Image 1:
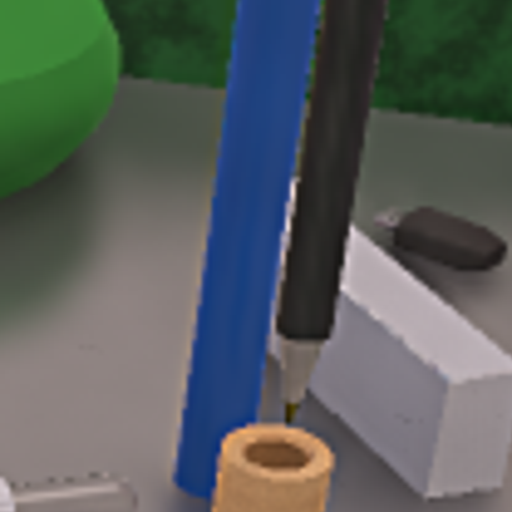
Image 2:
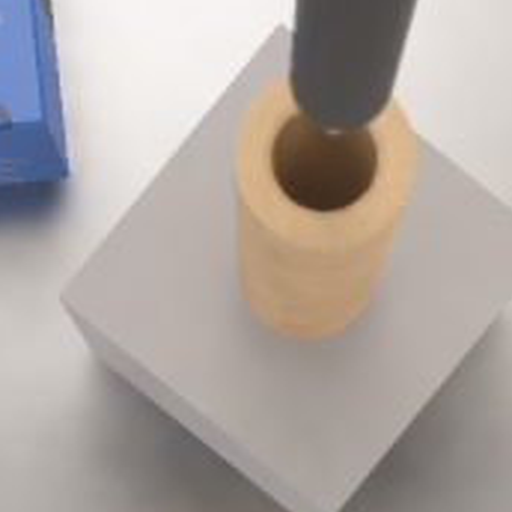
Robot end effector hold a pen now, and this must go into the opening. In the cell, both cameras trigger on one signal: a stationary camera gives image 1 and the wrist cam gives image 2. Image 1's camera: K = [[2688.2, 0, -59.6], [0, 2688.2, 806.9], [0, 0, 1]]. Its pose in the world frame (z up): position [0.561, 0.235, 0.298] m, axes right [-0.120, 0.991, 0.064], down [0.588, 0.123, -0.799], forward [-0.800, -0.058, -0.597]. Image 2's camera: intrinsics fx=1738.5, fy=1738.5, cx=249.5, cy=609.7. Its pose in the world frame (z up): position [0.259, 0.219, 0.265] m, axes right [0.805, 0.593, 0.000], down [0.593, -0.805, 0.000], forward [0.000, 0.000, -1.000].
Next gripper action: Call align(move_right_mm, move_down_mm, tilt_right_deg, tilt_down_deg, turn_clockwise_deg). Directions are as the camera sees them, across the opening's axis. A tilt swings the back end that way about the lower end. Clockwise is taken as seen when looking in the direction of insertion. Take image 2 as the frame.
align(-0.4, 0.8, 0, 0, 0)
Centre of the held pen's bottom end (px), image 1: (288, 422)
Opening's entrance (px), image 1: (277, 452)
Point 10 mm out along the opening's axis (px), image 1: (287, 385)
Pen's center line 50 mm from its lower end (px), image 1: (347, 56)
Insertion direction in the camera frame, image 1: [-0.06, 0.80, 0.60]
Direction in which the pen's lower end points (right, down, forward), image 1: [-0.06, 0.80, 0.60]
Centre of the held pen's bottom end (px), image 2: (332, 131)
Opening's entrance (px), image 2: (324, 156)
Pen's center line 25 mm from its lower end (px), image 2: (351, 23)
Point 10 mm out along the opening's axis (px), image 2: (330, 122)
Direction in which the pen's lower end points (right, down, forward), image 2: [0.00, 0.00, 1.00]
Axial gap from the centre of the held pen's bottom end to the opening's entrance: 4.5 mm
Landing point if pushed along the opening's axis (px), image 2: (329, 146)
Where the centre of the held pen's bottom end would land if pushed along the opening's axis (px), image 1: (284, 452)

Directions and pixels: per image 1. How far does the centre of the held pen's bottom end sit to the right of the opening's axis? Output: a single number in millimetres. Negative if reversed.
+0.9

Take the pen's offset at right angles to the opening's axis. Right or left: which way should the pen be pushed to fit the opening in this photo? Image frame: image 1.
It should be pushed to the left.
